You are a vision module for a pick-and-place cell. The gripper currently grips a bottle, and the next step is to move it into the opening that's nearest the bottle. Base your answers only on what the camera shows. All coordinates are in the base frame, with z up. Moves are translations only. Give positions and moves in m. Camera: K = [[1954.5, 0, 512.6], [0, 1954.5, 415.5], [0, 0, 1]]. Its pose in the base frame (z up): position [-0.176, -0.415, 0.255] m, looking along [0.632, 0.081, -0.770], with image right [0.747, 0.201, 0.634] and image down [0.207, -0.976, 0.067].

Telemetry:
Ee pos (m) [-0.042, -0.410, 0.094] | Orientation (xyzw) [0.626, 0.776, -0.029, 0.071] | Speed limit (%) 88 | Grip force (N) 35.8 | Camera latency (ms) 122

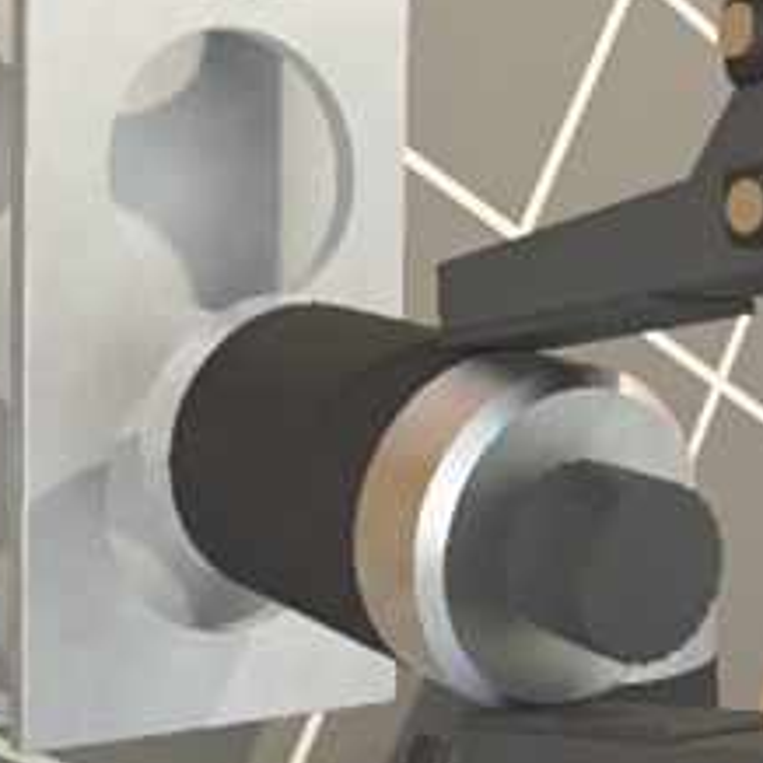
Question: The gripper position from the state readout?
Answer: [-0.042, -0.410, 0.094]
